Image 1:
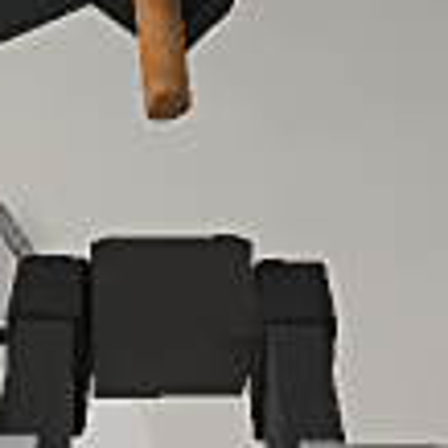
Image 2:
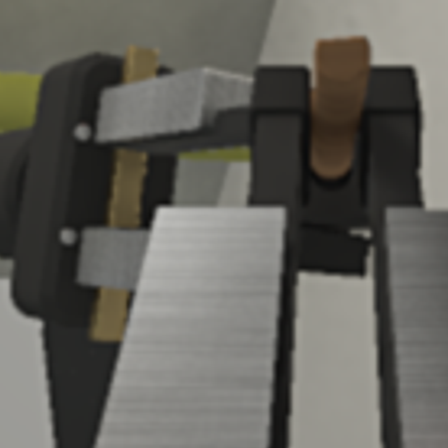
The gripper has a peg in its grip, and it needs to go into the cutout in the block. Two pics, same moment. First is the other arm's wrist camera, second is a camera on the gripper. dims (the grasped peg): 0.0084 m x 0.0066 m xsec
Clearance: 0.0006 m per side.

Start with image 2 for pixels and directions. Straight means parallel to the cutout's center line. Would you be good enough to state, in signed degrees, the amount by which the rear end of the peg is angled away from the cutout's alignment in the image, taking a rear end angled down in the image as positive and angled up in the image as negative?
-2°

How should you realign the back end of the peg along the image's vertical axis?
Tilt it down

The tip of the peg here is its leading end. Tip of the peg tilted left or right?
Left

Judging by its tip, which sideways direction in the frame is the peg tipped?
Left

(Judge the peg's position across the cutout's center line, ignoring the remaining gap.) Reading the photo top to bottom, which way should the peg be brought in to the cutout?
Toward the top
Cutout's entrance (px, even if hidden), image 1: [159, 267]
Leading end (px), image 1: [164, 107]
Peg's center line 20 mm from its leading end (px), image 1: [154, 6]
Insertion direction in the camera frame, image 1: [0.05, 0.89, -0.46]
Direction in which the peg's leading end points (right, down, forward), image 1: [0.08, 0.87, -0.48]
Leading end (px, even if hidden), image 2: [330, 157]
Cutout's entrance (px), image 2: [331, 170]
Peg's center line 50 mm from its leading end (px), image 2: [338, 90]
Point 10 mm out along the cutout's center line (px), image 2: [331, 163]
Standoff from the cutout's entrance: 27.9 mm
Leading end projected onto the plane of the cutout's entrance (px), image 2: [331, 179]
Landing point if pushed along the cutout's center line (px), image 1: [173, 267]
